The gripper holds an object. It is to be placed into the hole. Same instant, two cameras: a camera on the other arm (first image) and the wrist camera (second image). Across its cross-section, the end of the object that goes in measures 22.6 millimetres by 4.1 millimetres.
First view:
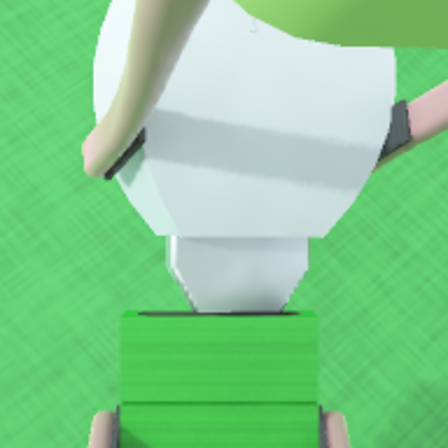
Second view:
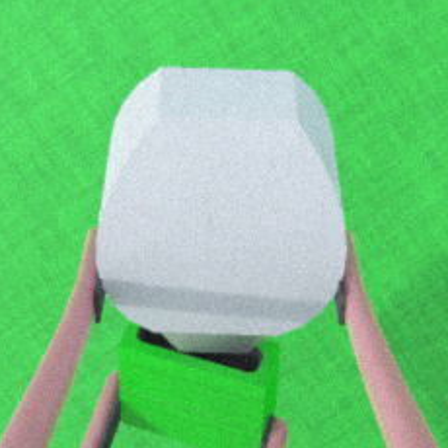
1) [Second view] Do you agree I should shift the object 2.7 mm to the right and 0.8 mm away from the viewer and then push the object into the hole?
Not yet. That move goes the wrong way. Roll the object 18° clockwise, as seen from its tail end. Shift the object 2.7 mm to the left and 0.8 mm away from the viewer. Then push it straight in.
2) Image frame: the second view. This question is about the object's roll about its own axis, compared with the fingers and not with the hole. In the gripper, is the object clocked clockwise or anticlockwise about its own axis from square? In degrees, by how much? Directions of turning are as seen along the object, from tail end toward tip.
0°
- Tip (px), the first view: (237, 311)
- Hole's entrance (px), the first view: (219, 313)
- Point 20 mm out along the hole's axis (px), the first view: (219, 181)
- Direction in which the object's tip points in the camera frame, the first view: [-0.01, 1.00, -0.08]
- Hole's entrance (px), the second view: (199, 344)
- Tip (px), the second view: (213, 347)
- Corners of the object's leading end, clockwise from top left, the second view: (177, 340), (249, 343), (250, 353), (177, 351)
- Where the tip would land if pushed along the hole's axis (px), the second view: (213, 348)
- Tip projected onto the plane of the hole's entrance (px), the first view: (237, 313)
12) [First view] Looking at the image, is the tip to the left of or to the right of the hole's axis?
Right
